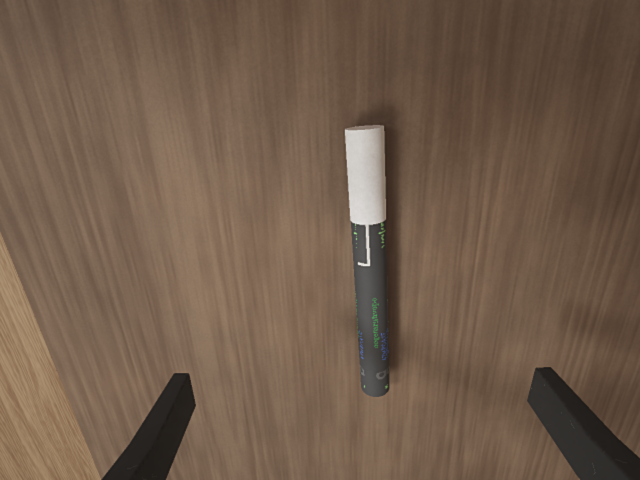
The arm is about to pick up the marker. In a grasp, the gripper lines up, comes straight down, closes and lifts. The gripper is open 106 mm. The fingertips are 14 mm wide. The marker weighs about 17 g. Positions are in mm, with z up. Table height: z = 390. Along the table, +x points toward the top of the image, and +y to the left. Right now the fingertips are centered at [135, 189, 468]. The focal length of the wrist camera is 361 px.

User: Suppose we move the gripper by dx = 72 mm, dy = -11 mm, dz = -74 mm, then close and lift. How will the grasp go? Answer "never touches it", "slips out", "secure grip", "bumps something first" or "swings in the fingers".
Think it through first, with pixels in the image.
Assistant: Open fingertips: [253, 129] and [501, 122]
Their height above the table: 3 mm
Way in: clear.
The fingers overlap it by 13 mm from their tips.
Width at the pads: 15 mm
Once gripped, the pads press on it head-on.
Weight: about 17 g
Center of mass: [370, 275], 68 mm horizontally from the middle of where it's gripped
The pads can hold that.
Answer: secure grip
